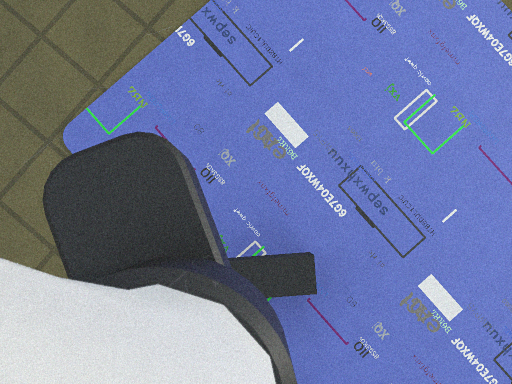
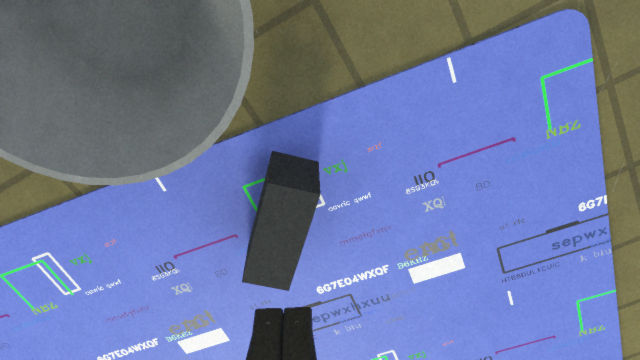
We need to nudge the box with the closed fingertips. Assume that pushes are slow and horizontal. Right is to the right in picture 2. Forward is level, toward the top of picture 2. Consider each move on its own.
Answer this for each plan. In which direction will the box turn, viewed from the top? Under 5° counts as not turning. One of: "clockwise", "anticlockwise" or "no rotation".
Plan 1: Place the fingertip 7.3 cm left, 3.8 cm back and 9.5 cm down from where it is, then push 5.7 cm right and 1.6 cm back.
anticlockwise
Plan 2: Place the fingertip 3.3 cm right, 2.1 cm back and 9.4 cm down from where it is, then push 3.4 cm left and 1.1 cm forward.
anticlockwise
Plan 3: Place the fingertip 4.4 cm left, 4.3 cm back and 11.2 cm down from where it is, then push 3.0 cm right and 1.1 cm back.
anticlockwise
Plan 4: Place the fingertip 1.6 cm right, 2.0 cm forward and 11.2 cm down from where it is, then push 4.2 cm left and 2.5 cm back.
anticlockwise
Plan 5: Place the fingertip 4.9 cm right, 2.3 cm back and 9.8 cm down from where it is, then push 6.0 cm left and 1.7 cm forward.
anticlockwise
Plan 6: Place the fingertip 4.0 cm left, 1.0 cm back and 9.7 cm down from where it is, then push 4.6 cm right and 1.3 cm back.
clockwise
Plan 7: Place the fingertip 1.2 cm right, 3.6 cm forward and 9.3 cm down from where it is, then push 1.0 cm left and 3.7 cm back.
no rotation
